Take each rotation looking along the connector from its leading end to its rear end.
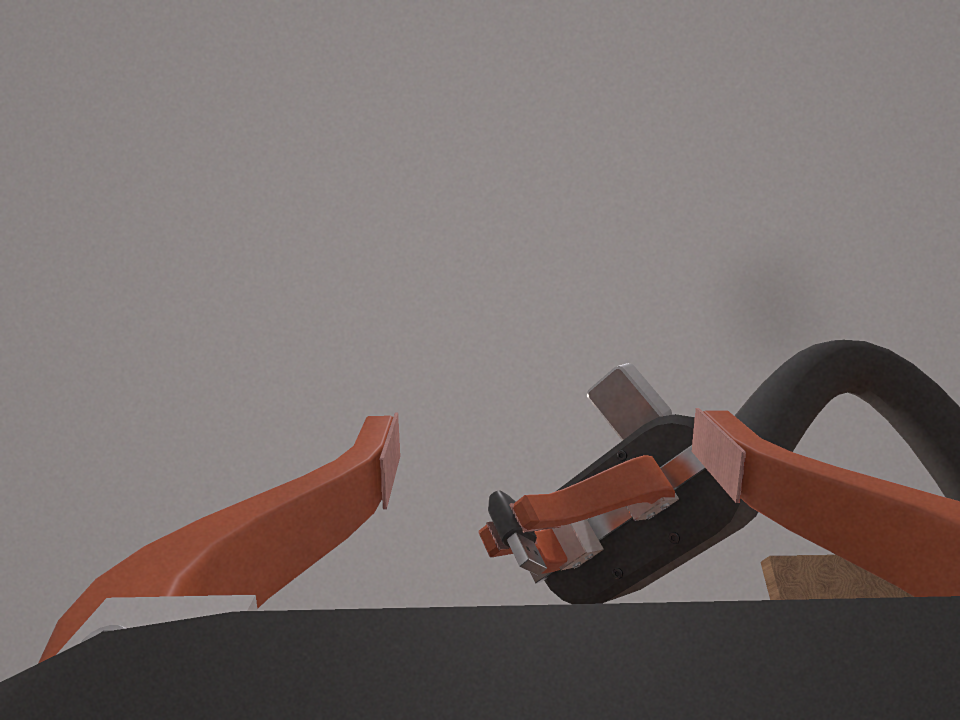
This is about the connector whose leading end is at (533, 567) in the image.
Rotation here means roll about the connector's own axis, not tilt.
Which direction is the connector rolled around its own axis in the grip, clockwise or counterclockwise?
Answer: clockwise
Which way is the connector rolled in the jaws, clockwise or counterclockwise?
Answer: clockwise
